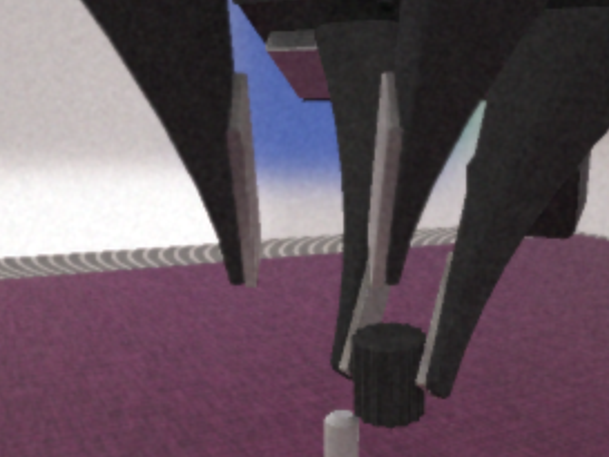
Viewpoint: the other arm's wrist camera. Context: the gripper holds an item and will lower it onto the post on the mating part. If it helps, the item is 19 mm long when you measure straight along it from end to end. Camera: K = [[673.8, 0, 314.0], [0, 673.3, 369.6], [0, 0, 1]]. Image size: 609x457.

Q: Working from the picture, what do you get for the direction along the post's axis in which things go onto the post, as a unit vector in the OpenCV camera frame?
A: [-0.01, 0.94, 0.34]
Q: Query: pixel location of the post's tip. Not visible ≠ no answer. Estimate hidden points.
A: (342, 413)
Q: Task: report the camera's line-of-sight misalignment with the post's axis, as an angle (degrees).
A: 66.4 deg
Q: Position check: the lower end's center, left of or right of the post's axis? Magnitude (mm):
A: right, 10.8 mm
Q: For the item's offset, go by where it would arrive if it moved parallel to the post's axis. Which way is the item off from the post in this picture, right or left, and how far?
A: Right, 10.8 mm
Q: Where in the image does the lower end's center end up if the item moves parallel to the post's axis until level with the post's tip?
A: (389, 414)
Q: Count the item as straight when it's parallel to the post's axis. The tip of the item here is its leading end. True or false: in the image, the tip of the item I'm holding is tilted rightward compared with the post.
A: True
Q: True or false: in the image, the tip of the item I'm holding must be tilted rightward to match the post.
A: False
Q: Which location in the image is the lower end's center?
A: (389, 409)
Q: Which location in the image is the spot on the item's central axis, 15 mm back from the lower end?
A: (388, 351)
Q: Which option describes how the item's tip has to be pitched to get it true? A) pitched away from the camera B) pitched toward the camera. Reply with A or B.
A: B
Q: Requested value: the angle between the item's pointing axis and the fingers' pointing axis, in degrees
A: 39.7 deg
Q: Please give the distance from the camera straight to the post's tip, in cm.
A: 15.7 cm
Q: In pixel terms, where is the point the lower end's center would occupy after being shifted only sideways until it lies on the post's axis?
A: (342, 408)
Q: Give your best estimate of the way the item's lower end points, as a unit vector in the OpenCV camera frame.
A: [0.06, 0.89, 0.45]
